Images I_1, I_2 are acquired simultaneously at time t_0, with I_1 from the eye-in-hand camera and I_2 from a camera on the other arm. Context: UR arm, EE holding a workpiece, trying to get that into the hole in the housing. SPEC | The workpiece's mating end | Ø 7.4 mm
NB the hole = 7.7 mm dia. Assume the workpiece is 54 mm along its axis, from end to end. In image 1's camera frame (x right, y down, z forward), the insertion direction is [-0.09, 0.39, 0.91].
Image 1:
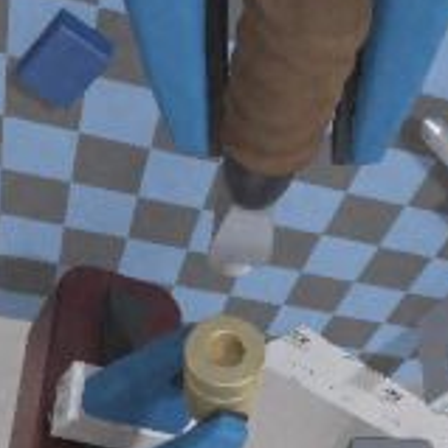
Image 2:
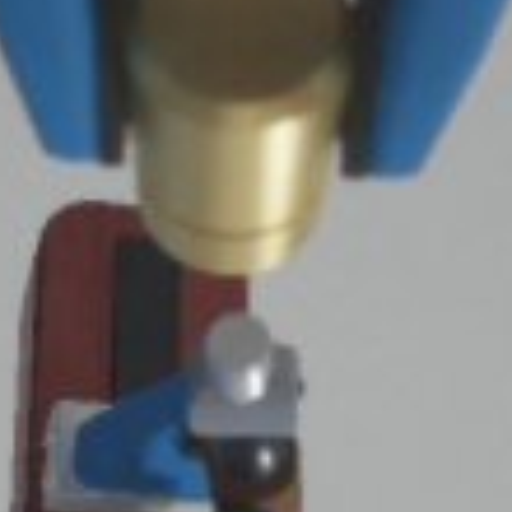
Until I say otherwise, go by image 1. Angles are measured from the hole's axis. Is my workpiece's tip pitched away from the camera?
Yes.

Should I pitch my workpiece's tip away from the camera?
No.

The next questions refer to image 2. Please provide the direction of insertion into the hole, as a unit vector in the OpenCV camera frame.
[0.03, -0.23, -0.97]

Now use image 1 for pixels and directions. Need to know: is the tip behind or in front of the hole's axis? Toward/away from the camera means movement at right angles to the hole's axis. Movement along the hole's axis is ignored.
in front

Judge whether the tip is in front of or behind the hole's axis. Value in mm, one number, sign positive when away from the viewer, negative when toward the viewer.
-2

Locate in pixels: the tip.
(231, 255)

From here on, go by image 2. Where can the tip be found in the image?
(238, 341)

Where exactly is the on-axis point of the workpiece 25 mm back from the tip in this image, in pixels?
(249, 434)

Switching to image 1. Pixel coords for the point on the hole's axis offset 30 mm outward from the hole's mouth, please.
(234, 265)

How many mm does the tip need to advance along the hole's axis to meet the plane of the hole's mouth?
35 mm

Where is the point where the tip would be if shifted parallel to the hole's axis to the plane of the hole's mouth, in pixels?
(221, 356)

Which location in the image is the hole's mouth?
(225, 349)

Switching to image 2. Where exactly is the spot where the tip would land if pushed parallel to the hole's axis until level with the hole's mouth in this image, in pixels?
(250, 181)

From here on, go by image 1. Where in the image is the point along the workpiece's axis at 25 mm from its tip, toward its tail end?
(259, 164)

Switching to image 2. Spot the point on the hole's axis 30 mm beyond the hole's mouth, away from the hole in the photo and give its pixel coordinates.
(224, 327)

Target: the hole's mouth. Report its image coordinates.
(231, 189)

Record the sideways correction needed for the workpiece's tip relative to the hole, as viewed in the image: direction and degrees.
Right, 5.1°
